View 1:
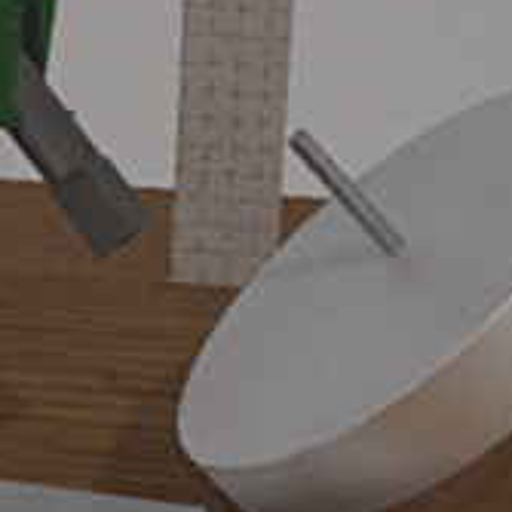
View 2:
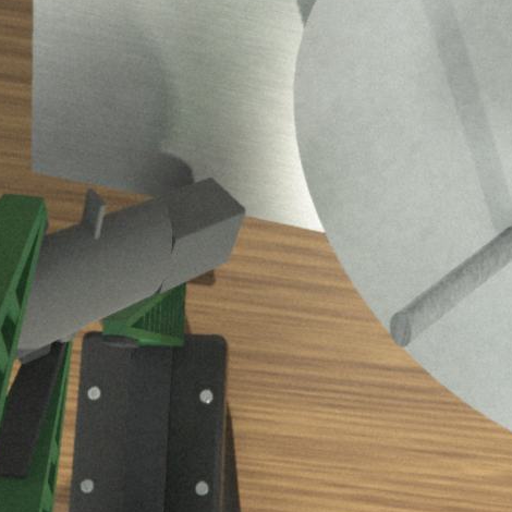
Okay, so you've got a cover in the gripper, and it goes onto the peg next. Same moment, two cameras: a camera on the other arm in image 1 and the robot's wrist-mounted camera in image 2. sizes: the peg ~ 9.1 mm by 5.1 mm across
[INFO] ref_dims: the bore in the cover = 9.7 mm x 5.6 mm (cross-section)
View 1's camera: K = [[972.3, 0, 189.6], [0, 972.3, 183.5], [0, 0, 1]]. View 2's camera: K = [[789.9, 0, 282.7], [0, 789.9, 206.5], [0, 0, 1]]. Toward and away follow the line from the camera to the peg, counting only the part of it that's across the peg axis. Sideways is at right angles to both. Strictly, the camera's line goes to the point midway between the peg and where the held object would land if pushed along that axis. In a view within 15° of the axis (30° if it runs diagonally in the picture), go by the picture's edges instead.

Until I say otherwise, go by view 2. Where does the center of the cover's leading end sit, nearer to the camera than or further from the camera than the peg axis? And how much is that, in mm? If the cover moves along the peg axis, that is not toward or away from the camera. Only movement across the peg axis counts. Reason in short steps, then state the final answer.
View 2: leading end at x=219, y=220, peg at x=400, y=330
View 1: leading end at x=128, y=238, peg at x=296, y=136
Let g be the gap along the axis, d the offset away from view 2's camera, and s the offset downward in view 2
s ≈ -37.2 mm
In view 2 it looks 15.2 mm out along the axis: 0.85 g + 0.52 d + 0.08 s = 15.2
In view 1 it looks 7.8 mm out along the axis: 0.98 g - 0.17 d - 0.11 s = 7.8
Solving: g = 7.7 mm, d = 22.4 mm
=> Further, 22.4 mm
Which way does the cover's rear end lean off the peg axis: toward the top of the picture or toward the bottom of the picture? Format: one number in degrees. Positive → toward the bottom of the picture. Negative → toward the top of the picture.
-4
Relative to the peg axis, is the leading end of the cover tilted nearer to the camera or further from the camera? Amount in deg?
Further, 13°
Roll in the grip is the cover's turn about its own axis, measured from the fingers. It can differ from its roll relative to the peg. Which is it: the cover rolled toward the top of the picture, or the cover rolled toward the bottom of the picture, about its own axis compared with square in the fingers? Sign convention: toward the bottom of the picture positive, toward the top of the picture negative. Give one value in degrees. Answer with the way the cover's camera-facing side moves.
4
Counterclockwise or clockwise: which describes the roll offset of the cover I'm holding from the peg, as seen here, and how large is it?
Clockwise, 7°.
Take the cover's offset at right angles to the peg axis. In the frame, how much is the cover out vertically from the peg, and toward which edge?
37.2 mm, toward the top edge
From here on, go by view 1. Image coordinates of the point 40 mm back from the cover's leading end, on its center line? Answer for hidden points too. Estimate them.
x=22, y=100
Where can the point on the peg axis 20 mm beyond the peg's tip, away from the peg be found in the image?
x=236, y=69
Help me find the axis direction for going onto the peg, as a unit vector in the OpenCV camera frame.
[0.67, 0.72, 0.17]
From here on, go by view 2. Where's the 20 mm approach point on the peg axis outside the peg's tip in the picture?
x=322, y=391
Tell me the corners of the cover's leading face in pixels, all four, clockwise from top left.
x=211, y=175, x=247, y=209, x=228, y=263, x=193, y=229
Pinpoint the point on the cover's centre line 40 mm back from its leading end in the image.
x=50, y=289
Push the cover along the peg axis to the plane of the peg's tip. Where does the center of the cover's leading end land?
x=248, y=203
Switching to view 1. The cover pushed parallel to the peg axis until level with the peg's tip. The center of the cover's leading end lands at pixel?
x=152, y=262
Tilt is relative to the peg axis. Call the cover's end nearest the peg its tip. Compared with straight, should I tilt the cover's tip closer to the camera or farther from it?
Farther from the camera.
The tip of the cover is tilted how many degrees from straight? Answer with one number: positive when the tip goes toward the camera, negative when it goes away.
+13°
